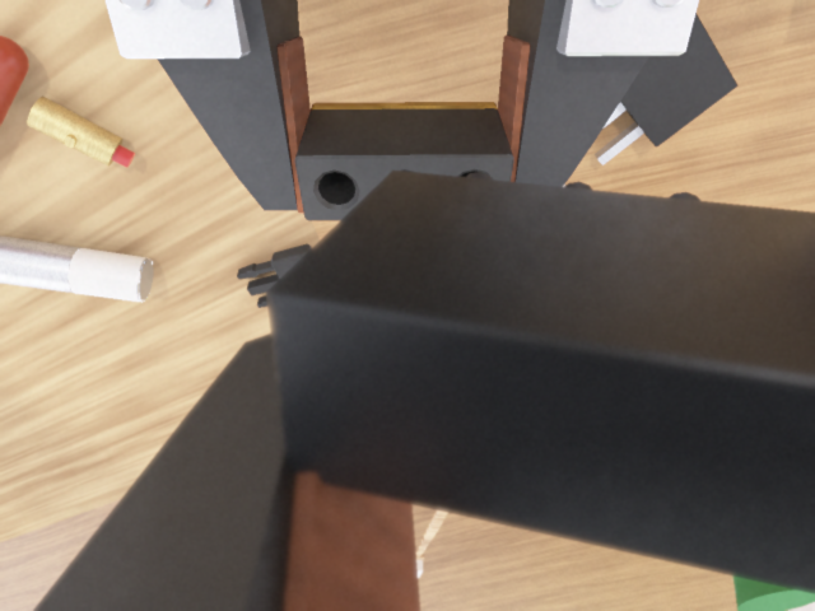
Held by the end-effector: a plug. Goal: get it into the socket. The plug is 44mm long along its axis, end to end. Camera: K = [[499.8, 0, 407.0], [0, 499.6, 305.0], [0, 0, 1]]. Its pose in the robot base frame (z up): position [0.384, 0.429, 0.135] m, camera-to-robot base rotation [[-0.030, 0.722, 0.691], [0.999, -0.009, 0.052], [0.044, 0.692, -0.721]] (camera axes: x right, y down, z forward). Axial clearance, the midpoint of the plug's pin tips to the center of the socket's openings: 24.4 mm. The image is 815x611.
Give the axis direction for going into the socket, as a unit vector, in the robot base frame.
[0.00, 0.04, -1.00]
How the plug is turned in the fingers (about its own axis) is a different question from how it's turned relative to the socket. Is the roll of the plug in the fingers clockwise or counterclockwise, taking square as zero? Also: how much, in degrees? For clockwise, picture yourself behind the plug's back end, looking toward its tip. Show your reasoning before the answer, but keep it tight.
Across its tip, its midline runs from (461, 188) to (699, 213)
Square in the fingers, that would run from (467, 234) to (704, 161)
So it's rolled about 25° clockwise
=> clockwise, 25°
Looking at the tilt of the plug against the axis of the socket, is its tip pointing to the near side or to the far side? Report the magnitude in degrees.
far side, 18°
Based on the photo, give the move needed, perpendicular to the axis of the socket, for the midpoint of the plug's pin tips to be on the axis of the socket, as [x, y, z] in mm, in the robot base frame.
[13.8, -20.5, -0.8]
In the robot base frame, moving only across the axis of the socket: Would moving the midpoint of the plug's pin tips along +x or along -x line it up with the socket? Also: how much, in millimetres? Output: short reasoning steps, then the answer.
Move right ≈ -23.6 mm, along [-0.29, 0.96, 0.04]
Move to the far side ≈ 7.3 mm, along [0.96, 0.28, 0.01]
x: -23.6 × -0.29 + 7.3 × 0.96 = 13.9 mm
=> +x, 13.9 mm
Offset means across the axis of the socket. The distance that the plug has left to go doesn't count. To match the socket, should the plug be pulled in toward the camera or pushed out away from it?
Pushed out
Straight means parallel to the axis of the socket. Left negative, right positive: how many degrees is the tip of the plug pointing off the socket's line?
9°
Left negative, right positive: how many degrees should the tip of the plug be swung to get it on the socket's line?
-9°
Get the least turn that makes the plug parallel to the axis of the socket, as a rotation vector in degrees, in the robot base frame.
[-14, 14, 1]
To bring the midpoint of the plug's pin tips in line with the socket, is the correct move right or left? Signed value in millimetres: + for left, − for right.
23.6
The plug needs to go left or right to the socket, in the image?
Left
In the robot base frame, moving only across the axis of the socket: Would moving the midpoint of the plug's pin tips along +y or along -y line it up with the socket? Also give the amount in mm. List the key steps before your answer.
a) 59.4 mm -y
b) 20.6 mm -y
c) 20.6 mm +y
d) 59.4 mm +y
Move right ≈ -23.6 mm, along [-0.29, 0.96, 0.04]
Move to the far side ≈ 7.3 mm, along [0.96, 0.28, 0.01]
y: -23.6 × 0.96 + 7.3 × 0.28 = -20.6 mm
=> b
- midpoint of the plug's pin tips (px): (575, 200)
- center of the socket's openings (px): (404, 190)
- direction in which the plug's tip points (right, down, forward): [0.23, -0.48, 0.85]
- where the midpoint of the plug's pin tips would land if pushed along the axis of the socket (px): (536, 116)
